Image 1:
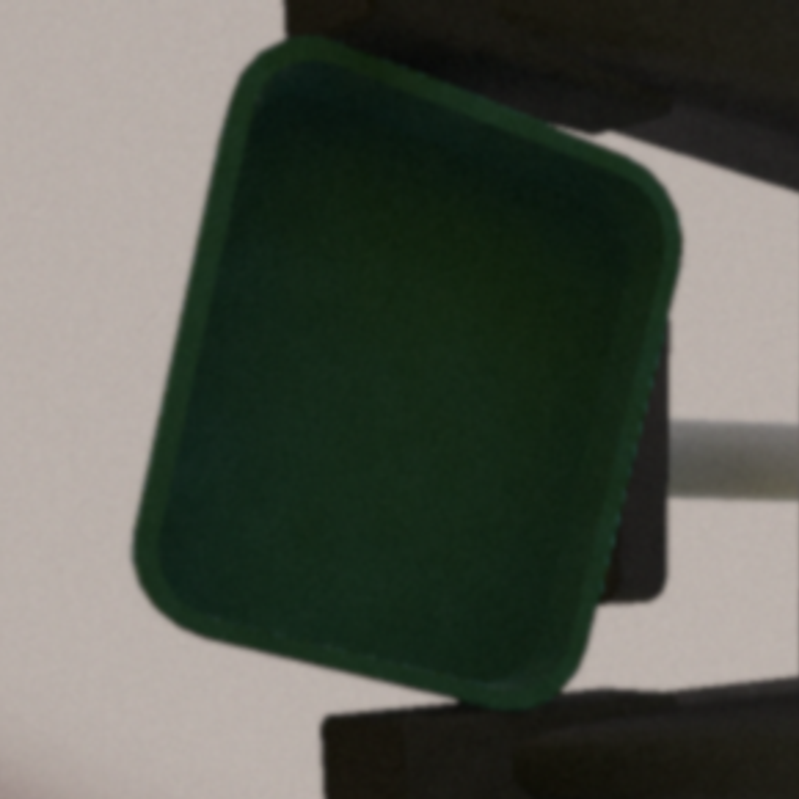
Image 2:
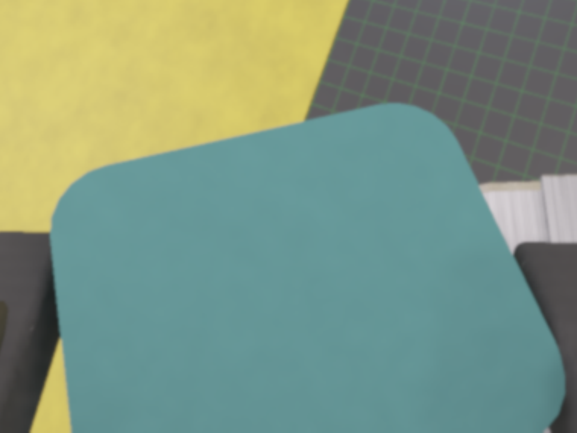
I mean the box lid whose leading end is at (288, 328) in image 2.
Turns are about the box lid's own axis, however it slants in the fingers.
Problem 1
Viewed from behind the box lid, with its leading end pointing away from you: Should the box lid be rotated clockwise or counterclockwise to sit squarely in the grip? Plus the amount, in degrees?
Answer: clockwise, 16 degrees
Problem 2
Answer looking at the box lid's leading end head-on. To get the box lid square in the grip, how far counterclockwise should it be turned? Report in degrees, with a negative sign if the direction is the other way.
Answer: 16
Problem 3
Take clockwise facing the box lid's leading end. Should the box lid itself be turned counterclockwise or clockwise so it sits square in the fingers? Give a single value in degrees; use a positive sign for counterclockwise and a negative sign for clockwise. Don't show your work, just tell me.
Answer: 16
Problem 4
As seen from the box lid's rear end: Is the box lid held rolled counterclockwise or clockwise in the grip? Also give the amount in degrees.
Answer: counterclockwise, 16 degrees
